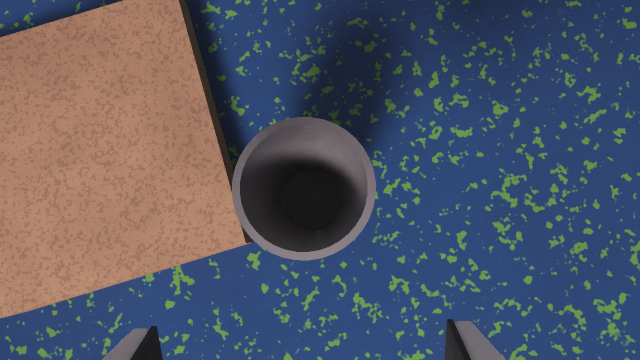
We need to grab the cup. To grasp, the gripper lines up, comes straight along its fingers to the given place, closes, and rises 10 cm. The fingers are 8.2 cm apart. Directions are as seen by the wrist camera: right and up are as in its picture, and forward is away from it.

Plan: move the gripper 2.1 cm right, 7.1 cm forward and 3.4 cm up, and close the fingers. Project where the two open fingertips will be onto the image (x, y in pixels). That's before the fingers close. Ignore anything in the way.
(264, 214) and (443, 208)

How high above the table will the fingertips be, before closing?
6.3 cm

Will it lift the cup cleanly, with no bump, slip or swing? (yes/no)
no
